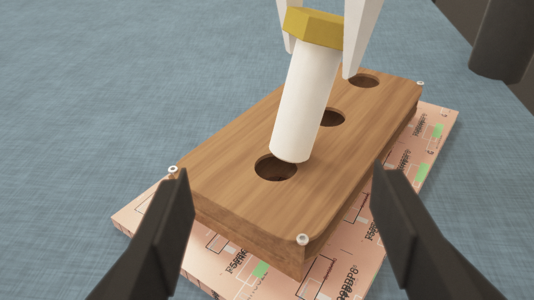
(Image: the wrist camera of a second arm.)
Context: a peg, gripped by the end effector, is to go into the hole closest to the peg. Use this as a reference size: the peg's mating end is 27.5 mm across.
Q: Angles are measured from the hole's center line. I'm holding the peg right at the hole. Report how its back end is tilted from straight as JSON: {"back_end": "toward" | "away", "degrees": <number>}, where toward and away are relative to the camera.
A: {"back_end": "away", "degrees": 11}

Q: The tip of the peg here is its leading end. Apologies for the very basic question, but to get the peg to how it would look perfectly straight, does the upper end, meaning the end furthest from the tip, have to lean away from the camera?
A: No

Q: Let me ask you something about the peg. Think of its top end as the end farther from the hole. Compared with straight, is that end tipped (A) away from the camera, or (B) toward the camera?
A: A

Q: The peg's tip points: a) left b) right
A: a

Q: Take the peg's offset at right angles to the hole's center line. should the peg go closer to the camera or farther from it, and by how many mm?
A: closer to the camera, 7.2 mm

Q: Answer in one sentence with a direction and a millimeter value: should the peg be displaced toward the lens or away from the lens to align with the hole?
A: It should be displaced 7.2 mm toward the lens.

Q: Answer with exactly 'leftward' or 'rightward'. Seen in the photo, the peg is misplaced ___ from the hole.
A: rightward

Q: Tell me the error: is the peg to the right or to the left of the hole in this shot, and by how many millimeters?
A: To the right, 8.2 millimeters
